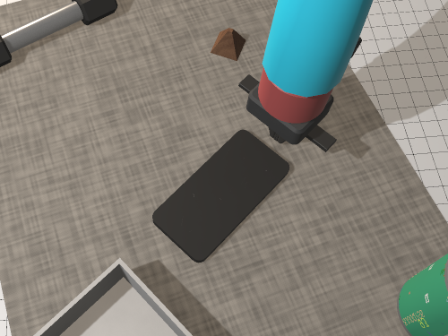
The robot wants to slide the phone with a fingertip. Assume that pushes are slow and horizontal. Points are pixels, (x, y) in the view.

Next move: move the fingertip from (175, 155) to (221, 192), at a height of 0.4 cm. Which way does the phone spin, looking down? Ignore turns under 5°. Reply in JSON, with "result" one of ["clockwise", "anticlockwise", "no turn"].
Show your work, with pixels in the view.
In the view, it goes mostly right.
The center of mass is at (222, 192).
The push's line passes through the center of mass.
Pushing right, through the center of mass, slides it with almost no turn.
Answer: {"result": "no turn"}
